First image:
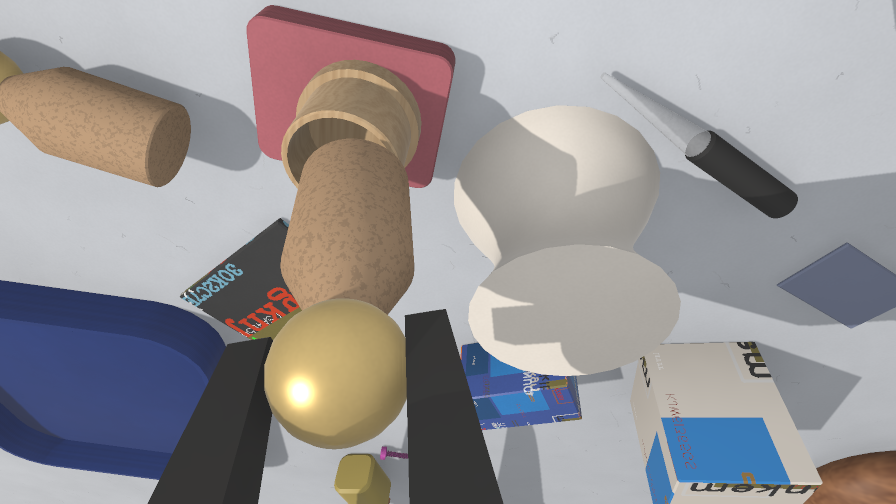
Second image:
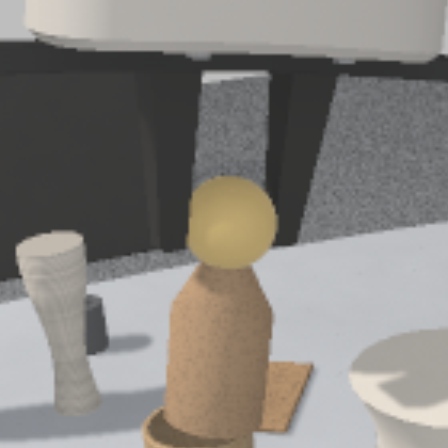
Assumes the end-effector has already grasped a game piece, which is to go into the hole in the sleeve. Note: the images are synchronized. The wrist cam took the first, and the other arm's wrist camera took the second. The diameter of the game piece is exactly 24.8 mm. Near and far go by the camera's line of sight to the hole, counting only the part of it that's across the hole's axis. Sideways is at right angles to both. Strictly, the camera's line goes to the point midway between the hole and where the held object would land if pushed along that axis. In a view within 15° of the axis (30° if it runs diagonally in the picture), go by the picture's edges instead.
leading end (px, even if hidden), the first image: (356, 184)

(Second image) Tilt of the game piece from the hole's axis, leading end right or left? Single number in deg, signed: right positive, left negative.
-10

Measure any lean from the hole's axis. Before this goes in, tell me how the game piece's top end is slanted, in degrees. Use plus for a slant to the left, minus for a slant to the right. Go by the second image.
-10°
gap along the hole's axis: 2.3 mm

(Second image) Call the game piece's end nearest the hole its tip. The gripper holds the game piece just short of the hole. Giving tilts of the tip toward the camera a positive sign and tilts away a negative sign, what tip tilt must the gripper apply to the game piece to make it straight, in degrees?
-3°

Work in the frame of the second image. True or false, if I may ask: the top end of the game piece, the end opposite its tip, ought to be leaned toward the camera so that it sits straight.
True

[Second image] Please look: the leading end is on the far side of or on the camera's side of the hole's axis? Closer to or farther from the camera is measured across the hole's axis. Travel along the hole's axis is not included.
camera's side

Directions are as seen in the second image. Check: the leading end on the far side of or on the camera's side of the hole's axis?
camera's side
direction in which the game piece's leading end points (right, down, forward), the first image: [-0.10, -0.67, 0.74]
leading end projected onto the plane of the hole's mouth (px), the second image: (214, 425)
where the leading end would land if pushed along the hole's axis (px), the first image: (358, 179)
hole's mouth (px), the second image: (196, 422)
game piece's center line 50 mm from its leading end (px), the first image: (341, 365)
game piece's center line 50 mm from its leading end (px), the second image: (228, 226)
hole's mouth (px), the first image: (341, 167)
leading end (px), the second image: (213, 417)
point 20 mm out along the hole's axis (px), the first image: (316, 221)
